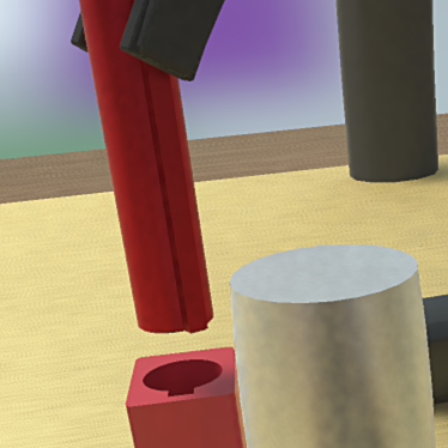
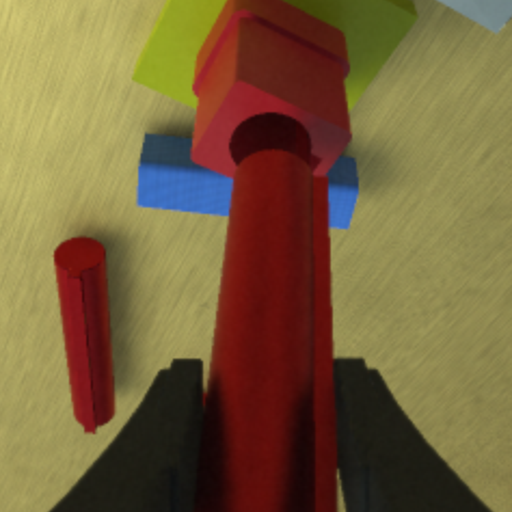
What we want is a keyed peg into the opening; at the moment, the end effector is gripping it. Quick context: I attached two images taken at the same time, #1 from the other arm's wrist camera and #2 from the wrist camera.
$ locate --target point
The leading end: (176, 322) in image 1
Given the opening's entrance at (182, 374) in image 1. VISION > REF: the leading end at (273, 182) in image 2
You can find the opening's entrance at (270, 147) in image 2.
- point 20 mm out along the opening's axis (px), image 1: (170, 302)
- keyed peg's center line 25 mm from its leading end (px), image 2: (269, 252)
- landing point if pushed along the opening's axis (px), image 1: (185, 375)
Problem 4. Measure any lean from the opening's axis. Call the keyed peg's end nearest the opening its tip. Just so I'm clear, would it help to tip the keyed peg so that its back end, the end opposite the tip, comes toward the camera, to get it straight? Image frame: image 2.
No
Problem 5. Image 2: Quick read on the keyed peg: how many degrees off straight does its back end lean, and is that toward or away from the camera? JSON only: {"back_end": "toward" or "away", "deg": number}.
{"back_end": "toward", "deg": 2}
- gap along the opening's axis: 14.8 mm
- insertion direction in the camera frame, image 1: [0.06, 0.90, 0.43]
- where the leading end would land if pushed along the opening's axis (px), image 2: (273, 145)
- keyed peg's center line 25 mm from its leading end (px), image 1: (160, 225)
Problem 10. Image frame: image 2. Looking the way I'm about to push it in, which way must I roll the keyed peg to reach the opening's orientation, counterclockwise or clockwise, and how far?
Clockwise, 29°.
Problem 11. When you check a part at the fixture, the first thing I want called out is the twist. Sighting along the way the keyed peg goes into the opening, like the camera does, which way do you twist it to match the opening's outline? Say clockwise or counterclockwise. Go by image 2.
clockwise
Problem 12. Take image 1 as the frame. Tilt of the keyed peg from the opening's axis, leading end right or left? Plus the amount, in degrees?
left, 1°
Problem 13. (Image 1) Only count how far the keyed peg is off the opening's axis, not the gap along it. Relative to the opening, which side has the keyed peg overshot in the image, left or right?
Right
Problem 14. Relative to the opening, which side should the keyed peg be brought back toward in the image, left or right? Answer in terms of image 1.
Left
